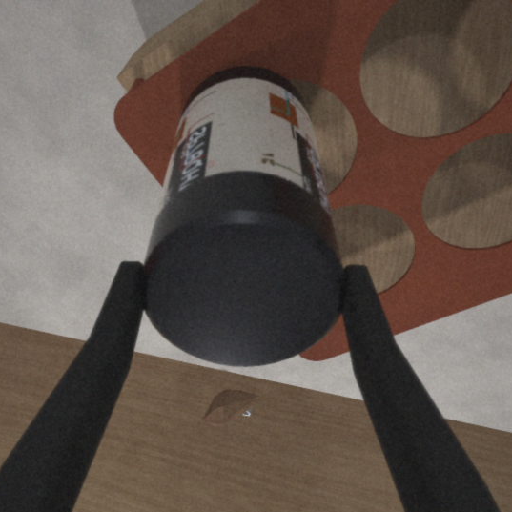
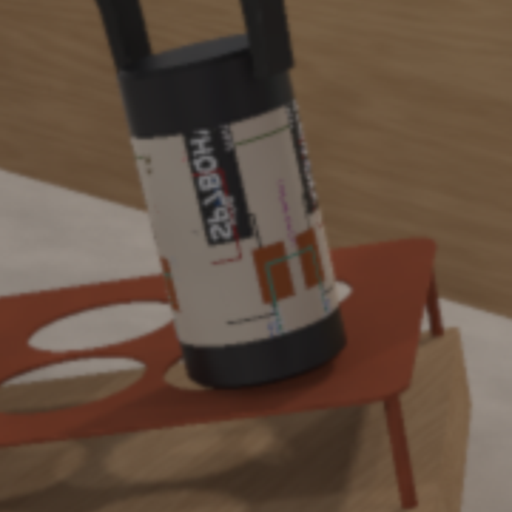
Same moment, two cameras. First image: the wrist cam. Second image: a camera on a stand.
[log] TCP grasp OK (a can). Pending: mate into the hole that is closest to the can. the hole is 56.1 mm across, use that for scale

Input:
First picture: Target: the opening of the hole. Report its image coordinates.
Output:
(287, 149)
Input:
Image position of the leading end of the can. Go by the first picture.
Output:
(245, 131)
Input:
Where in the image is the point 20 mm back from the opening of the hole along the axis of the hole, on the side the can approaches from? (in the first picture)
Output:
(287, 173)
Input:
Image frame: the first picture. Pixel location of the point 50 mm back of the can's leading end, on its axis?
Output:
(244, 197)
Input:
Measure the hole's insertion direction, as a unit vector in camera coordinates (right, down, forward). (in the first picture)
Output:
[0.07, -0.64, 0.76]
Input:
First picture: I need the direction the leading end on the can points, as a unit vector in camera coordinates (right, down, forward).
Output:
[0.02, -0.65, 0.76]
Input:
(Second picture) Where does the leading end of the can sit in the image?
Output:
(268, 363)
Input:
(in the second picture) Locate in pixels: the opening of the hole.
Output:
(247, 358)
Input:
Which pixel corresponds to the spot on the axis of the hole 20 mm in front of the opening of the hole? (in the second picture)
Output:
(236, 300)
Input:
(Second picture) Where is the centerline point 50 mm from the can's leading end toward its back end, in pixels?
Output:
(233, 210)
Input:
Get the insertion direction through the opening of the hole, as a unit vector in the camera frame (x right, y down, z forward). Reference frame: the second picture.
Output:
[0.20, 0.94, 0.28]
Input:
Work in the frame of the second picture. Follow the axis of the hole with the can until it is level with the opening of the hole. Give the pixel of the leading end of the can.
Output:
(269, 372)
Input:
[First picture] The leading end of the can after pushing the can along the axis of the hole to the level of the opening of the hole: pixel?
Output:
(246, 128)
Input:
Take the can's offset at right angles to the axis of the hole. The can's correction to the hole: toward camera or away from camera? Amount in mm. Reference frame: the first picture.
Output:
Away from camera, 8 mm.
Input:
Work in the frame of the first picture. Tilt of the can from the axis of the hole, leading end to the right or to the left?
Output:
left
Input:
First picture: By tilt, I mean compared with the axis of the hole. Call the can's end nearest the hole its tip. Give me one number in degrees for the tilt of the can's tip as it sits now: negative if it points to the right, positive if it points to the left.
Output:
+3°
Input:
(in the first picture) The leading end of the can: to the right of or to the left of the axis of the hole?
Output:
left
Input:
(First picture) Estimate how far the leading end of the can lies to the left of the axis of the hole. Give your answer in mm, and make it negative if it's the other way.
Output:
17
